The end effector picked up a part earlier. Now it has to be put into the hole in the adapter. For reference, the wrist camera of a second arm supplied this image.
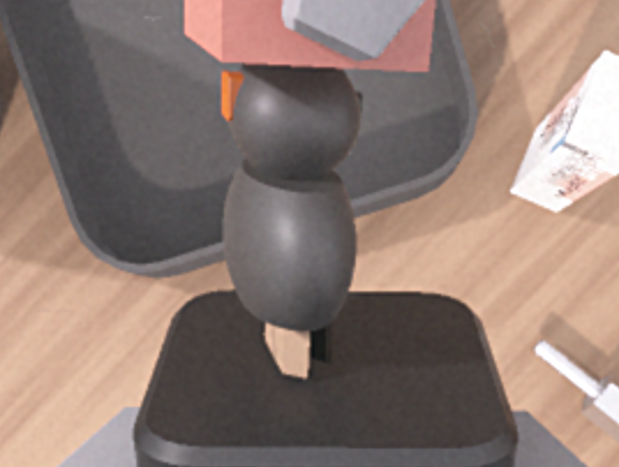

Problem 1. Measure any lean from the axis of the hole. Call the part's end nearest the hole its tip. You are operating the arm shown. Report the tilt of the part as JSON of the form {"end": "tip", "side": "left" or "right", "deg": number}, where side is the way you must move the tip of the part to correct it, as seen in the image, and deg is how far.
{"end": "tip", "side": "right", "deg": 3}

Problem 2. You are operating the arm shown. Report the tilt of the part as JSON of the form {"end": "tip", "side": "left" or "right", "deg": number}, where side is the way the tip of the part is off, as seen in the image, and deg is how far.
{"end": "tip", "side": "left", "deg": 3}

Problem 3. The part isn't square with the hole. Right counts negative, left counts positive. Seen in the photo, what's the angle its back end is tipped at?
-3°

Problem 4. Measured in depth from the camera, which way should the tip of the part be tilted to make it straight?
Away from the camera

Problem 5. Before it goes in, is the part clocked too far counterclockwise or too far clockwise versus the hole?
counterclockwise

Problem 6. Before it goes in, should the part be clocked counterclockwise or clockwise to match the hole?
clockwise

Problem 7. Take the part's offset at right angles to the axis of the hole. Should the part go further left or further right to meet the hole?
right

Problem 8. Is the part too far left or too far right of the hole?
left

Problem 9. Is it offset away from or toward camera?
Toward
